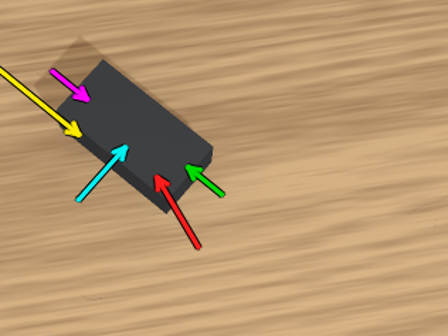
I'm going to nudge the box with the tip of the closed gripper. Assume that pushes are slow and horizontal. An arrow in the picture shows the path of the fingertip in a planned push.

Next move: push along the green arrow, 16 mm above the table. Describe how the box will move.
It slides along with almost no turn.
